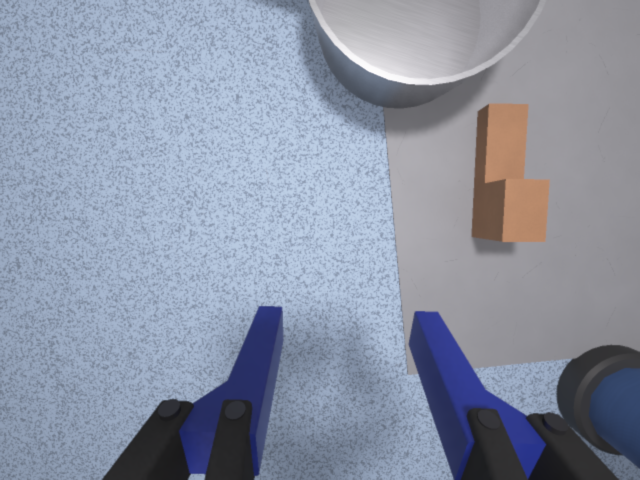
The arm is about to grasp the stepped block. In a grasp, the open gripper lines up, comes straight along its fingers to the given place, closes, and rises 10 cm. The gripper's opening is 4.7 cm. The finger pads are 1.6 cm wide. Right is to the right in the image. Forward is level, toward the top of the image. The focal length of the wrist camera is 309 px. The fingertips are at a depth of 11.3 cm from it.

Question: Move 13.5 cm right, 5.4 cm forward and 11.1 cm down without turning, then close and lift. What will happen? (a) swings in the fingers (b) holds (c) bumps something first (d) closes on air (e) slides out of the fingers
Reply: b

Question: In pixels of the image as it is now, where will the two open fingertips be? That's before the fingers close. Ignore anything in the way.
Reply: [493, 195] and [560, 197]

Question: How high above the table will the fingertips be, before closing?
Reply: 4.5 cm
